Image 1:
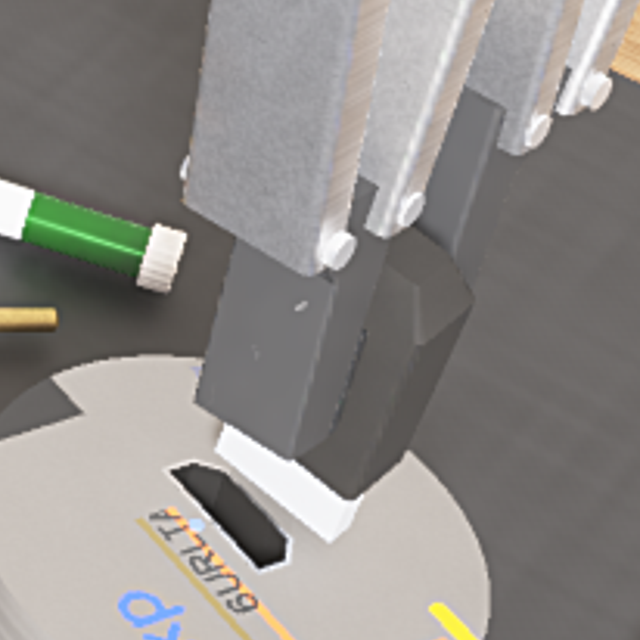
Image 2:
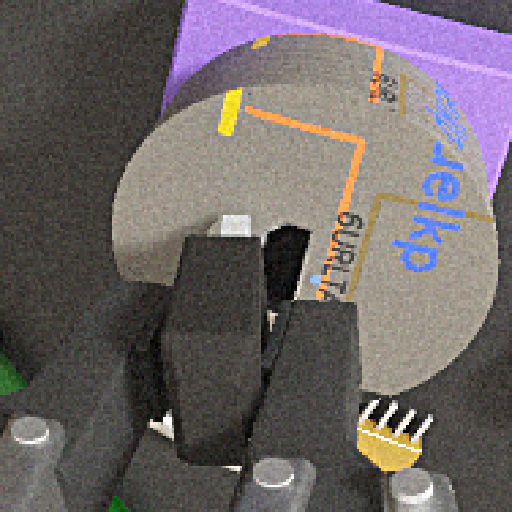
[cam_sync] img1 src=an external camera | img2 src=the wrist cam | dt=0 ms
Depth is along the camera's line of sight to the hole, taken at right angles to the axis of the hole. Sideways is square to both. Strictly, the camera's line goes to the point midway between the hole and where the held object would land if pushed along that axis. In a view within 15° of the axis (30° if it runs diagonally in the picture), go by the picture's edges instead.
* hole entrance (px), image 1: [234, 512]
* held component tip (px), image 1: [287, 483]
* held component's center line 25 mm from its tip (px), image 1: [335, 371]
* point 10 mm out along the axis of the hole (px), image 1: [252, 459]
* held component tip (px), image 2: [232, 263]
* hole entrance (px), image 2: [279, 269]
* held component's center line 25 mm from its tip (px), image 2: [223, 329]
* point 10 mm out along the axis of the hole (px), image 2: [272, 298]
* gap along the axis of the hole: 3 mm
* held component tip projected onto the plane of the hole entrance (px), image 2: [234, 256]
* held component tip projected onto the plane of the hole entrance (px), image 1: [283, 497]

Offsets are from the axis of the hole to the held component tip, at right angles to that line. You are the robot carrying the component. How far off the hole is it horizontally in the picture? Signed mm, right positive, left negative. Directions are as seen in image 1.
+5 mm

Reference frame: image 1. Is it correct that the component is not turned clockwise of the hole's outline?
Yes

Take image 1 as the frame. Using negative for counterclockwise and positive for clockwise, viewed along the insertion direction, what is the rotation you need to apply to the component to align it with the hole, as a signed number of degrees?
+16°

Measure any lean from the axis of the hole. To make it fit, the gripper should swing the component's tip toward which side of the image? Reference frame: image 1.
Right

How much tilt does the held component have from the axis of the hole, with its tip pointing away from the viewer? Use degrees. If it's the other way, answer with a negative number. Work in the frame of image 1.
9

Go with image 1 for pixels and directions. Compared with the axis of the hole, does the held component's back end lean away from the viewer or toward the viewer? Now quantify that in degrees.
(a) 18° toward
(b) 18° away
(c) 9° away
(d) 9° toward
d

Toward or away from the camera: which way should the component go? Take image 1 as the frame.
Toward the camera

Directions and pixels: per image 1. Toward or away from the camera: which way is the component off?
Away from the camera

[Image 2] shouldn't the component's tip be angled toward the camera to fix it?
yes

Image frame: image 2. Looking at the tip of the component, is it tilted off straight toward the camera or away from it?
Away
